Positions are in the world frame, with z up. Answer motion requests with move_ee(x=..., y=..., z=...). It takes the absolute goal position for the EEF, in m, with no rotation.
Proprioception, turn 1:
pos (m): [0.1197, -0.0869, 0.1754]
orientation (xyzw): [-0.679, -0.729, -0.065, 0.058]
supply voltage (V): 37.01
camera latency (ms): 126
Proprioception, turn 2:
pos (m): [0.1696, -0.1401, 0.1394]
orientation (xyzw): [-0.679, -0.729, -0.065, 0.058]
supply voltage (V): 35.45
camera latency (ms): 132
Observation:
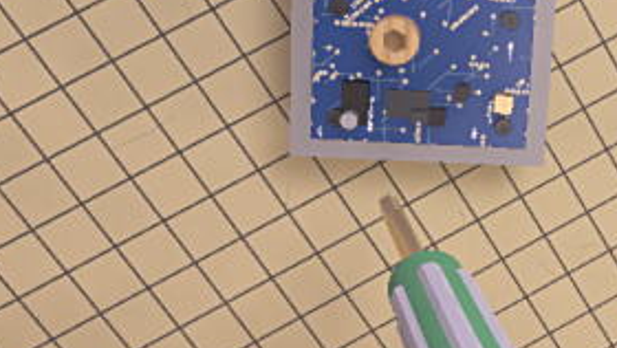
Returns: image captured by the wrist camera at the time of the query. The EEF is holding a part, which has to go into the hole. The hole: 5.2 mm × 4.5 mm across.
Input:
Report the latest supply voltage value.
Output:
35.45 V
